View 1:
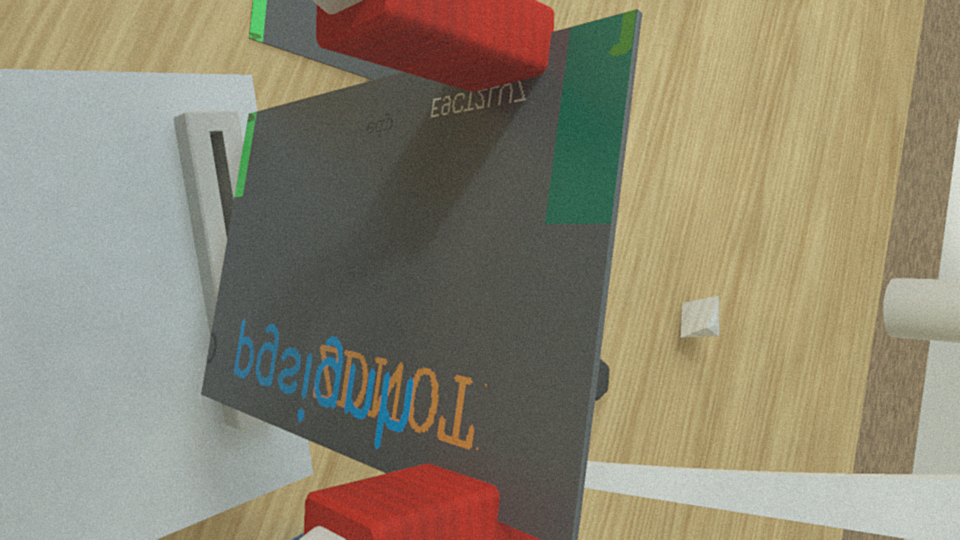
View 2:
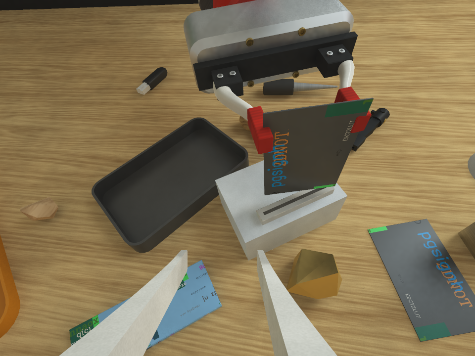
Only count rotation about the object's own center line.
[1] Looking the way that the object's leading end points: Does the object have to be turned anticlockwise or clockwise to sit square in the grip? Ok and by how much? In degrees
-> anticlockwise, 8 degrees

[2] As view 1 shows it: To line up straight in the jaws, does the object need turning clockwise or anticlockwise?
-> anticlockwise
